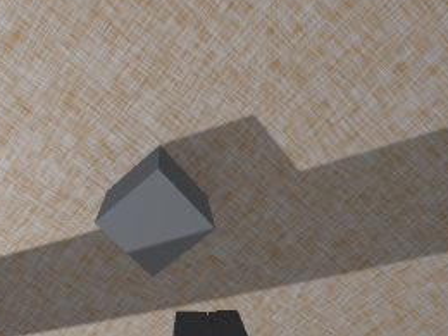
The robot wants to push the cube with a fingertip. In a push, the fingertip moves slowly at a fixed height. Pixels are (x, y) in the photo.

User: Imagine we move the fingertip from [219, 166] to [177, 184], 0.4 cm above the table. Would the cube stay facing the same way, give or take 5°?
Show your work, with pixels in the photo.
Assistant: In the photo, it goes mostly left.
The center of mass is at [156, 208]. Projected to the push's height, it's at [157, 196].
The push's line passes through the center of mass.
Pushing left, through the center of mass, slides it with almost no turn.
Answer: Yes.
